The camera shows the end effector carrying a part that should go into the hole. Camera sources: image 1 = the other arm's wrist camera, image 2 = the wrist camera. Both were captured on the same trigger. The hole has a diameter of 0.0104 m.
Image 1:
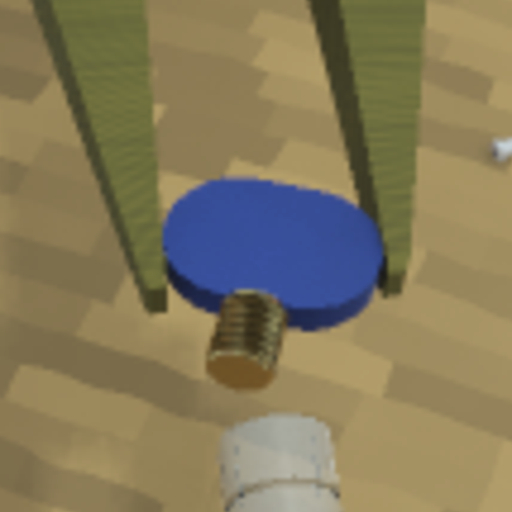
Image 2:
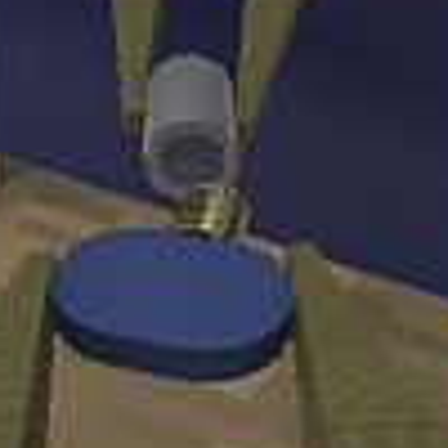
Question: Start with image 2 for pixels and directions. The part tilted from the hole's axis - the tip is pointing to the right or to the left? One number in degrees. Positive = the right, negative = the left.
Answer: 19

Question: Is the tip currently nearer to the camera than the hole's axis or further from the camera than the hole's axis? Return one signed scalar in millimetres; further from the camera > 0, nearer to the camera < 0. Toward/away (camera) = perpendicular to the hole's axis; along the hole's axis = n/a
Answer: 1.2

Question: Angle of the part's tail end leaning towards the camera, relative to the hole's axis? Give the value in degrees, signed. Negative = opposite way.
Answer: -1

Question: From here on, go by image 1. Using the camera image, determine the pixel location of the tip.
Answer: (238, 373)

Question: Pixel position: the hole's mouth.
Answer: (273, 441)

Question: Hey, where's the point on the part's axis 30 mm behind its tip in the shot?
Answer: (282, 213)

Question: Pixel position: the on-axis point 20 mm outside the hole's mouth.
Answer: (256, 317)

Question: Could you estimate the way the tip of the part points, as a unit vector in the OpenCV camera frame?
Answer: [-0.19, 0.88, -0.43]

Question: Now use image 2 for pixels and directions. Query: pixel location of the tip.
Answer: (217, 207)

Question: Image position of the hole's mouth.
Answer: (192, 161)

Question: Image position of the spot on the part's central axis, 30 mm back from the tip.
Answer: (152, 340)

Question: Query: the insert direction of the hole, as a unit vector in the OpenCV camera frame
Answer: [-0.05, -0.57, 0.82]

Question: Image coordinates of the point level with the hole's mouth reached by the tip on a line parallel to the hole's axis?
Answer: (214, 166)

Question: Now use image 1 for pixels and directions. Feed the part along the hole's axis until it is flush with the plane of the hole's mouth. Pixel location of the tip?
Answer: (247, 447)

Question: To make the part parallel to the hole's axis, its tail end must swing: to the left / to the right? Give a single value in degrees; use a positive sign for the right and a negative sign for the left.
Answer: -18
